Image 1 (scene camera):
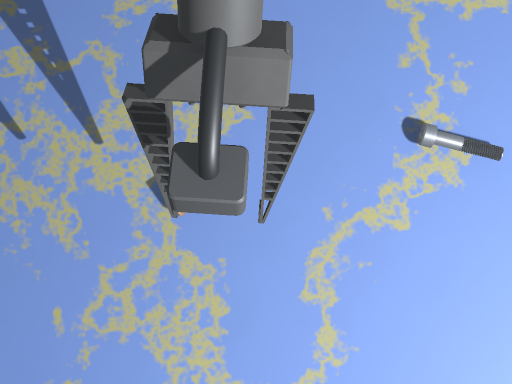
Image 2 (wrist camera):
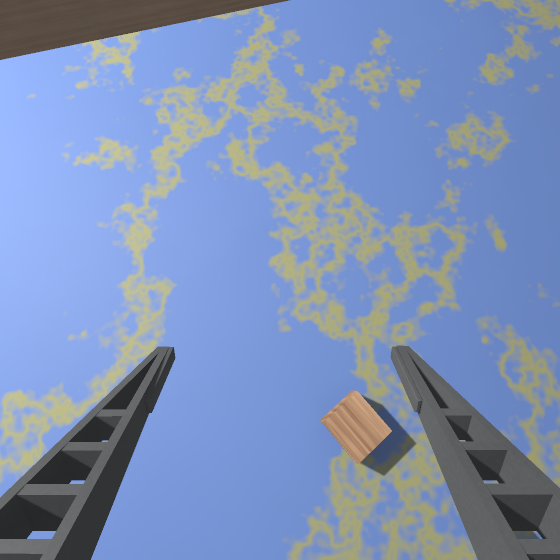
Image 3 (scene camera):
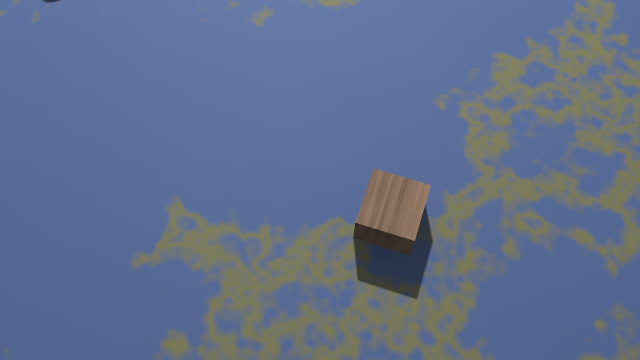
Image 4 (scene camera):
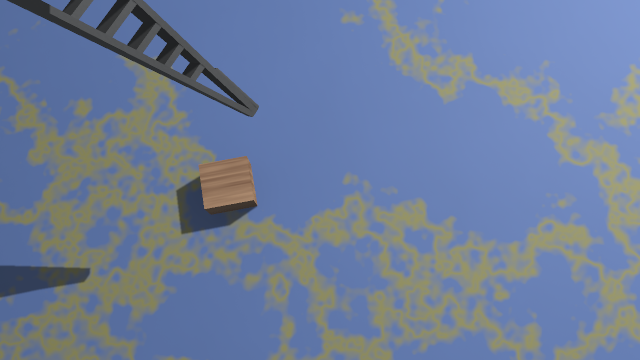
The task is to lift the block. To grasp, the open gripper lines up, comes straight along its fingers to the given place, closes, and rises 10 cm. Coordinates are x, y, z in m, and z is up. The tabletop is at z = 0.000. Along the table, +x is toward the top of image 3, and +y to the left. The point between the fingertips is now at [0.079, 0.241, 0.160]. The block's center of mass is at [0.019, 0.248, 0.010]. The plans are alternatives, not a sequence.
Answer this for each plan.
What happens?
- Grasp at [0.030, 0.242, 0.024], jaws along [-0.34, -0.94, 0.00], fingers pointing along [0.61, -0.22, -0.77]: The fingers miss it, and close on air.
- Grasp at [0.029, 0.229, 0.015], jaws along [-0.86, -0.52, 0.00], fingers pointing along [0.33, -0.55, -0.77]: It slips out of the fingers as they lift.
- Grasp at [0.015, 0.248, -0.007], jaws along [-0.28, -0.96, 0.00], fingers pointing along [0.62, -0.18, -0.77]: A finger hits the table on the way in.
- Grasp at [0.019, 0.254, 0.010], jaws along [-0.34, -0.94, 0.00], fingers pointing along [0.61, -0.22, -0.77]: It's held firmly, and lifts cleanly.
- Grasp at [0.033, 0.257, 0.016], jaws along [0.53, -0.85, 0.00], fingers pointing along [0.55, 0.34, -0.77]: It slips out of the fingers as they lift.
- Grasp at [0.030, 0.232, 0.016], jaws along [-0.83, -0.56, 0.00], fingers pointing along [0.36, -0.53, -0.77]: It slips out of the fingers as they lift.
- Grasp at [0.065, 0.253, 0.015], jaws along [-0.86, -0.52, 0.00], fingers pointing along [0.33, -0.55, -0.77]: A finger hits the block on the way in.
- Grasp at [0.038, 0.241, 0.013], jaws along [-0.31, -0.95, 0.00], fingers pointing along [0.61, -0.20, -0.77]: It's held firmly, and lifts cleanly.
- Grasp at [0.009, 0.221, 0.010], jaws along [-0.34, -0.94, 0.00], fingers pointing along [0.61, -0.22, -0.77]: A finger hits the block on the way in.
